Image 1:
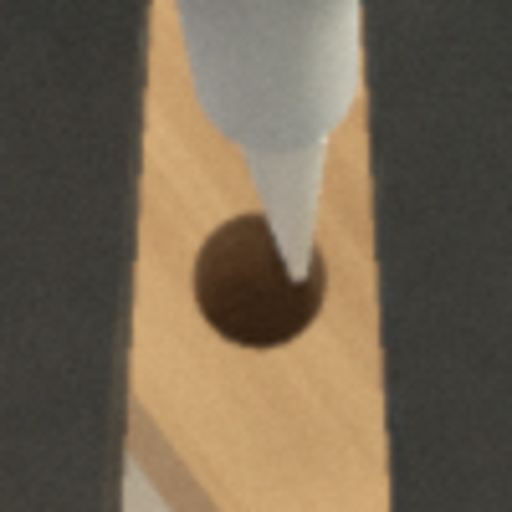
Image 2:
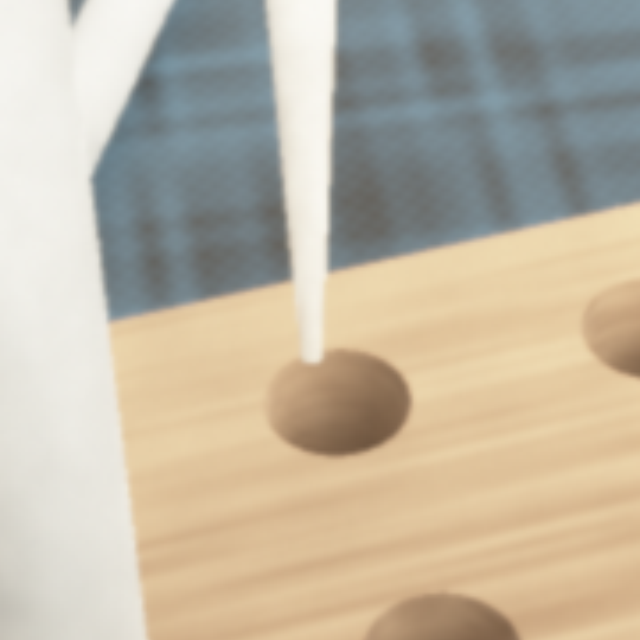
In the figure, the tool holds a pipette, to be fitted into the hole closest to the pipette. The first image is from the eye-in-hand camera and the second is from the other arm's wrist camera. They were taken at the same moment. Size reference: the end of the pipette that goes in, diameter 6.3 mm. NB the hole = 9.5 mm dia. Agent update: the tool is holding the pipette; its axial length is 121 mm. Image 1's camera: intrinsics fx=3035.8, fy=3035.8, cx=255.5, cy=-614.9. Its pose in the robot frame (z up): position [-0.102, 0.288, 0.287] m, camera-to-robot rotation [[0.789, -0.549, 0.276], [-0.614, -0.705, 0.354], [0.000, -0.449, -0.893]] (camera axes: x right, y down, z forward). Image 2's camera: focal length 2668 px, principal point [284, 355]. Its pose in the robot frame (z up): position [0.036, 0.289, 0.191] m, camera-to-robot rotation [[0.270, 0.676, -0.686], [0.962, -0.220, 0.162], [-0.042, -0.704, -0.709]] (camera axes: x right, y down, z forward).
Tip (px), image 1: [298, 270]
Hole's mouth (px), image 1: [259, 279]
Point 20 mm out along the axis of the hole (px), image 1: [260, 222]
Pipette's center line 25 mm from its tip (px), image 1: [289, 192]
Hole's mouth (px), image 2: [337, 401]
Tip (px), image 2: [311, 356]
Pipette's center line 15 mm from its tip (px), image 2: [305, 166]
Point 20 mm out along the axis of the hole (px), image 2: [328, 164]
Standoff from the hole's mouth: 6.4 mm
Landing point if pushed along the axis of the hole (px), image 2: [314, 428]
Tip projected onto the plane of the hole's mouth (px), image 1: [297, 287]
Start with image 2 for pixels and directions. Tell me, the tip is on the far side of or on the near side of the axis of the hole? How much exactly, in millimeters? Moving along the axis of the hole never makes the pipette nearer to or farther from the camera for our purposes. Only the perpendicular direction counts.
Near side, 2.2 mm
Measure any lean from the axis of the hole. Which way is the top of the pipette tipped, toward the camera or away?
away
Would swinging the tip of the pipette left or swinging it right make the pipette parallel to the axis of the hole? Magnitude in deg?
Right, 1°
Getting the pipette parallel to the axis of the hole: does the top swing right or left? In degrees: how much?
Left, 1°
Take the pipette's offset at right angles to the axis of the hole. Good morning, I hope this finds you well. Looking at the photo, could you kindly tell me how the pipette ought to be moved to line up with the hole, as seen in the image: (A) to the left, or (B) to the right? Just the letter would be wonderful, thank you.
B
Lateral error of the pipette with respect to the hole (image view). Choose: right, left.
Left
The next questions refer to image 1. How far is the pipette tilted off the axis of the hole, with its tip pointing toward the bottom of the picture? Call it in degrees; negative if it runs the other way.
0
